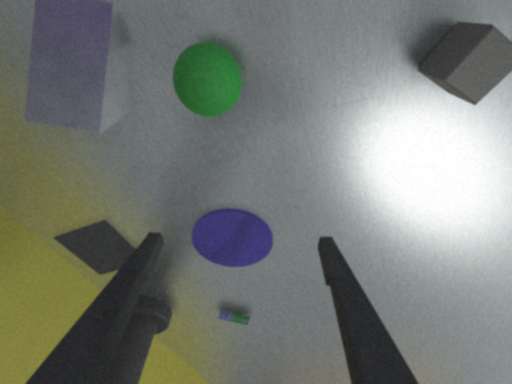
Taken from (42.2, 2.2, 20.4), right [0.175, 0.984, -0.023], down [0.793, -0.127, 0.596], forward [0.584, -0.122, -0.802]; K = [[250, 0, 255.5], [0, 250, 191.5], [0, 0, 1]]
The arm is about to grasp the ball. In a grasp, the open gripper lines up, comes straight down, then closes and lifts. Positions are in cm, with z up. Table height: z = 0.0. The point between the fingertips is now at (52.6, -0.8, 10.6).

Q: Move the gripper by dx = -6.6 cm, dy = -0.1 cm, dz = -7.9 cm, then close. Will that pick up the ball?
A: Yes.
